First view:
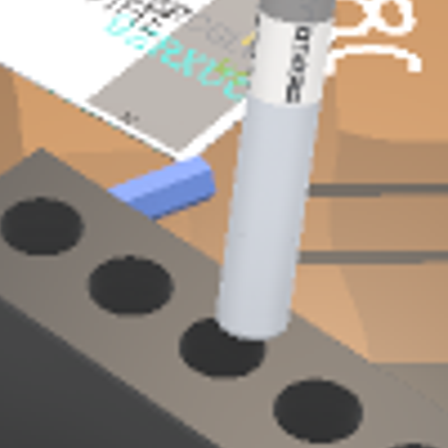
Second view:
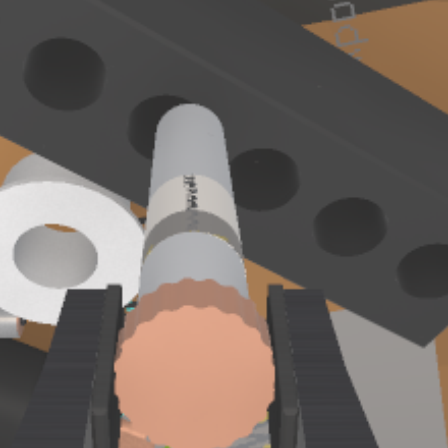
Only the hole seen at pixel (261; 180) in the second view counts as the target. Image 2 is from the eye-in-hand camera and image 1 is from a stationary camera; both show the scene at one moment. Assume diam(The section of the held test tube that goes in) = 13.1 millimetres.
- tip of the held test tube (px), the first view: (251, 325)
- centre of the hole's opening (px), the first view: (317, 411)
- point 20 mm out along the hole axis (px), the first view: (327, 332)
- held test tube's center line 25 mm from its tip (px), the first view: (268, 200)
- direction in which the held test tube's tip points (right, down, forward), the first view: [-0.06, 0.85, 0.53]
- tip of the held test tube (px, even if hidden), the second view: (189, 135)
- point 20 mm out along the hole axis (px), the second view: (267, 243)
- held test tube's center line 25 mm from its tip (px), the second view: (190, 174)
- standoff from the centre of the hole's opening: 5 mm
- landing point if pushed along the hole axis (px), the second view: (189, 121)
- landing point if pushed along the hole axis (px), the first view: (249, 344)
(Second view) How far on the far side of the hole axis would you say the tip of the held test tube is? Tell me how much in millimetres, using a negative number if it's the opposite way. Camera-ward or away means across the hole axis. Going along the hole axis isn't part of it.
-15
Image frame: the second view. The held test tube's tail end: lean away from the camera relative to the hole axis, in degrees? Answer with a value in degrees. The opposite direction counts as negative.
-18.4
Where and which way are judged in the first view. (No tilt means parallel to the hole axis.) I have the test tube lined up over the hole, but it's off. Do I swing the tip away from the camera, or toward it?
Away from the camera.
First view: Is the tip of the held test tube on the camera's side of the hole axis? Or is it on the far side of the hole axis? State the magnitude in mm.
15 mm to the far side
